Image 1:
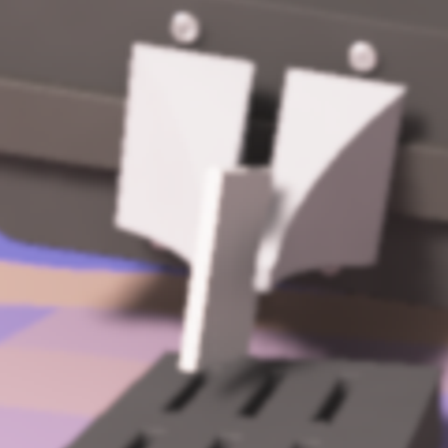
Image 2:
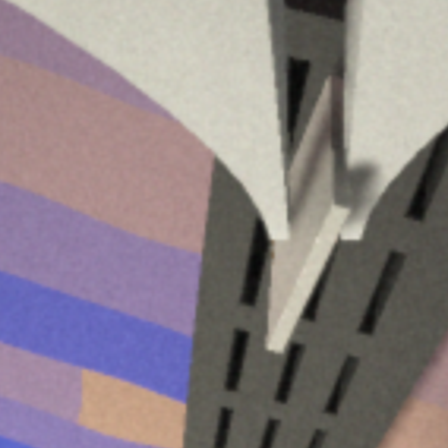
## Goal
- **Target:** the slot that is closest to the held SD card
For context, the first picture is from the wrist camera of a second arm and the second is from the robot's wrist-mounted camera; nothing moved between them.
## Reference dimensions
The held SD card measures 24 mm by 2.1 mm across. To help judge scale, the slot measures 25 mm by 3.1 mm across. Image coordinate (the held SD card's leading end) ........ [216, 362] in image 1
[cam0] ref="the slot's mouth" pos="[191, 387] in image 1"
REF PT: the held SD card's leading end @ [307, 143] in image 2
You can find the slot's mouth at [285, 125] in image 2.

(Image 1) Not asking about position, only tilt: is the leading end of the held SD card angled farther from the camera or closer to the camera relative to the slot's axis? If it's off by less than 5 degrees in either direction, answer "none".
Closer
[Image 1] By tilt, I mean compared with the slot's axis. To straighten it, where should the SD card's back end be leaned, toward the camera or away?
It should be leaned toward the camera.
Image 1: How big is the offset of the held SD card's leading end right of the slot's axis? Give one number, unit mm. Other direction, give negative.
+4.1
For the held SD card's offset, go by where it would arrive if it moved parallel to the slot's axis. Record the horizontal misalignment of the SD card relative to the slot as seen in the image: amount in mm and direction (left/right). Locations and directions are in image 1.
4.1 mm right
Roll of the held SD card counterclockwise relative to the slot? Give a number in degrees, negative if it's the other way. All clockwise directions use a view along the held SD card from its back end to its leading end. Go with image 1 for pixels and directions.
-8
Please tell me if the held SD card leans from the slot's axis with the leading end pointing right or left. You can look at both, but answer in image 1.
Left
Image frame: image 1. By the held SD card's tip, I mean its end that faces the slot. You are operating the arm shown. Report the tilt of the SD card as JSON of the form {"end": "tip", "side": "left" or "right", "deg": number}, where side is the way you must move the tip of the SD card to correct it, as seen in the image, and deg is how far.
{"end": "tip", "side": "right", "deg": 9}
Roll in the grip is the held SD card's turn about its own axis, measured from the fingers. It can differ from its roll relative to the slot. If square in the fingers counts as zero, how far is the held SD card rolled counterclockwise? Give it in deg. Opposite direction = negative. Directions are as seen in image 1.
-20
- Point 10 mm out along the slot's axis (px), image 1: [190, 329]
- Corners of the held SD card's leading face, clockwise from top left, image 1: [181, 368], [237, 353], [248, 356], [193, 371]
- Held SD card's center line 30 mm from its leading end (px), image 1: [241, 181]
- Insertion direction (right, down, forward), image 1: [-0.01, 0.95, 0.31]
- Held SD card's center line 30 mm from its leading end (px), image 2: [305, 274]
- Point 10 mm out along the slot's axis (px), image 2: [273, 166]
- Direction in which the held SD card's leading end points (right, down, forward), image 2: [0.00, -0.71, 0.70]
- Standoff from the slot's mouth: 4.4 mm
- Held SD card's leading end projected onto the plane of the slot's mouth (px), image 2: [312, 126]
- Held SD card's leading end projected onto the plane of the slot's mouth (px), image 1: [216, 387]
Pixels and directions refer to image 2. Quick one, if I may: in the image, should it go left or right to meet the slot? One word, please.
left
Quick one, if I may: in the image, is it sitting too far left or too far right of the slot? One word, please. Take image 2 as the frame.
right
